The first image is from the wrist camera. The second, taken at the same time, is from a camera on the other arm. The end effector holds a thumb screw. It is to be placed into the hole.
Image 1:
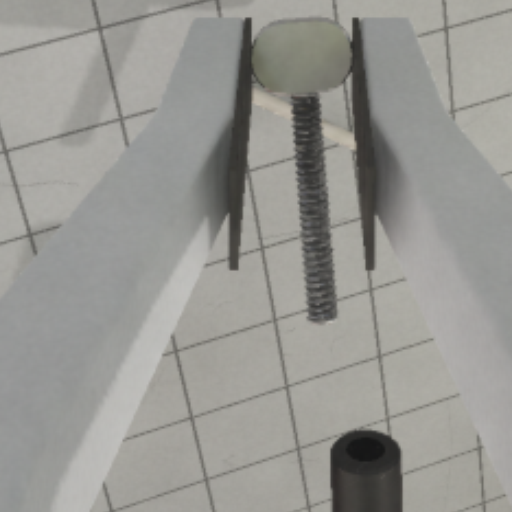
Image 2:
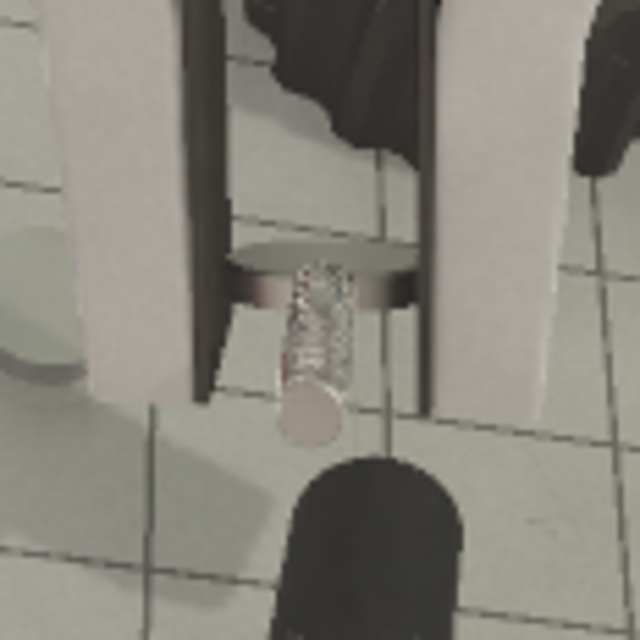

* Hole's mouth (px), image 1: (365, 449)
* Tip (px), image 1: (322, 320)
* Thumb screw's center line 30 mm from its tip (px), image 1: (303, 69)
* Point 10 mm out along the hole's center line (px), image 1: (363, 370)
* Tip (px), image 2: (309, 415)
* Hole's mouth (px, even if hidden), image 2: (377, 529)
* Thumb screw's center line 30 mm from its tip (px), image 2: (325, 281)
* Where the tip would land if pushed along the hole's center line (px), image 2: (283, 551)
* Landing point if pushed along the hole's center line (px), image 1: (326, 443)

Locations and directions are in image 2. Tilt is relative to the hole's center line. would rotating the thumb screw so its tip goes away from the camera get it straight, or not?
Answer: yes

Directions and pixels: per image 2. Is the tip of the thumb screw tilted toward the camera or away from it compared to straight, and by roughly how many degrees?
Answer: Toward the camera, 10°

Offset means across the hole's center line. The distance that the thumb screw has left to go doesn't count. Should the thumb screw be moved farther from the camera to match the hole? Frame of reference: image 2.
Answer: No

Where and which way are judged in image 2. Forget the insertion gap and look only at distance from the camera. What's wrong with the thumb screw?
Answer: Too far from the camera.
